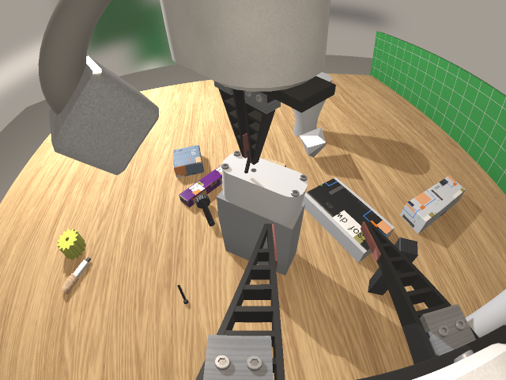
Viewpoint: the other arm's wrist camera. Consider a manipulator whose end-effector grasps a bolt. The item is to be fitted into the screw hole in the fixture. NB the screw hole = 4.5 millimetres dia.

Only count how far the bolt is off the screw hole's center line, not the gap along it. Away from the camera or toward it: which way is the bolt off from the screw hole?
toward

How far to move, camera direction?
5.5 mm away from the camera.

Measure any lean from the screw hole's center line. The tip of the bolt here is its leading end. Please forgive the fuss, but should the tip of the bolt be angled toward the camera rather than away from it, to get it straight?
Yes

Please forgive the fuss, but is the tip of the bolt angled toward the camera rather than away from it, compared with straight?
No
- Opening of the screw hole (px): (253, 170)
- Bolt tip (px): (246, 172)
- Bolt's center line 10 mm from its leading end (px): (248, 163)
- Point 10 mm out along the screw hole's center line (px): (254, 160)
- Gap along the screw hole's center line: 2.5 mm
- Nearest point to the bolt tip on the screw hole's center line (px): (253, 167)
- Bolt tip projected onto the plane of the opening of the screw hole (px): (246, 174)
